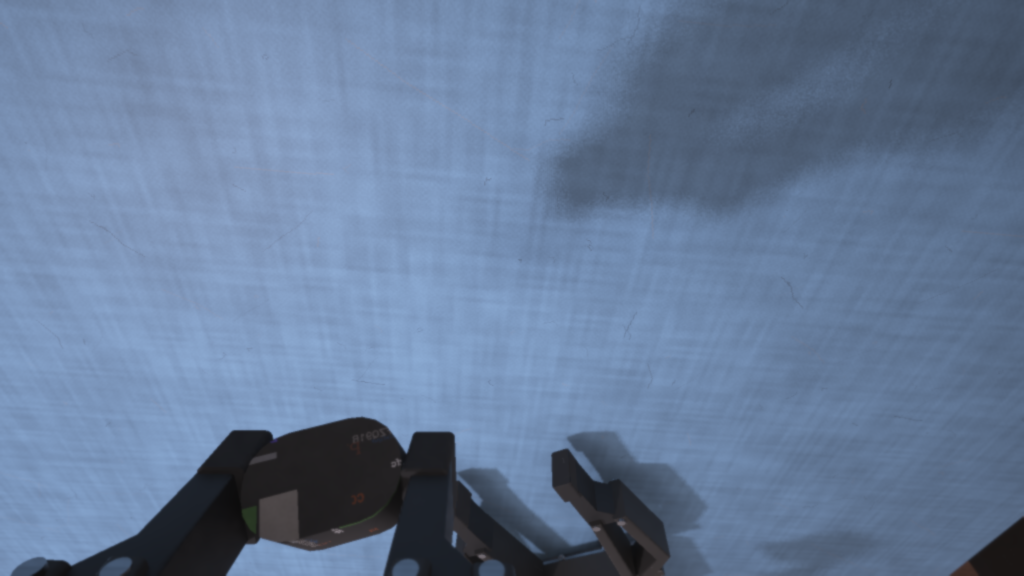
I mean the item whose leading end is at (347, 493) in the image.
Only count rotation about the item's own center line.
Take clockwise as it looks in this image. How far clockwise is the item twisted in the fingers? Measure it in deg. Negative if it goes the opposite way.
-15
